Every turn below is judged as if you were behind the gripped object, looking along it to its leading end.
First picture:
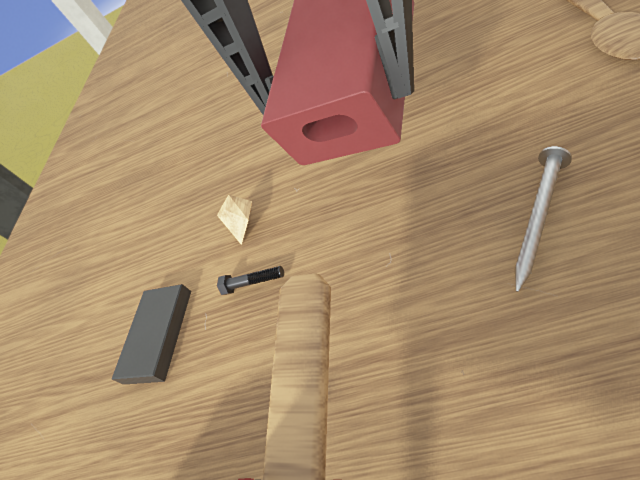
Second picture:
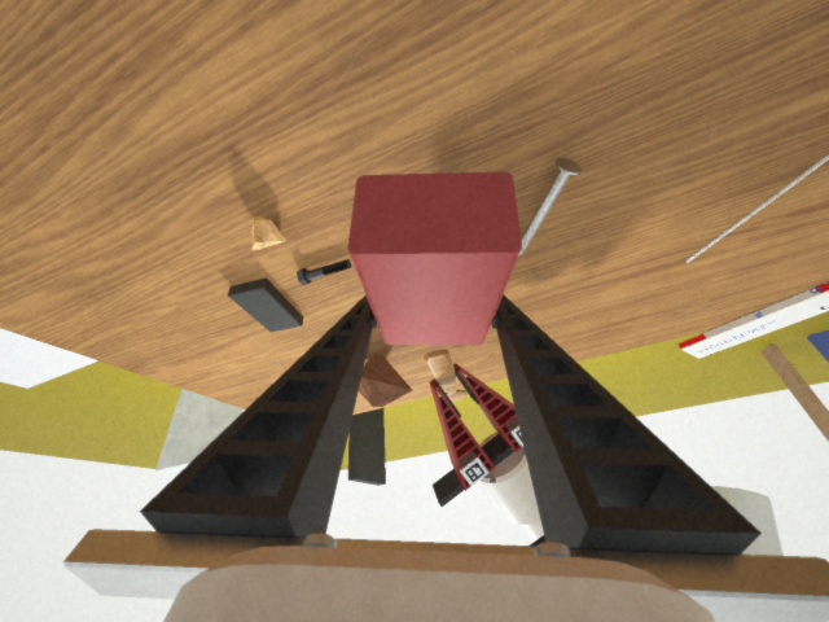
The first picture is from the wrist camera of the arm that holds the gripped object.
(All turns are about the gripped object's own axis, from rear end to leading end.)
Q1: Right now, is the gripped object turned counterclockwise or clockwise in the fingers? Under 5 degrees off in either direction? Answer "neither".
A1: counterclockwise
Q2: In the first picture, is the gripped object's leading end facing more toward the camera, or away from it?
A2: away
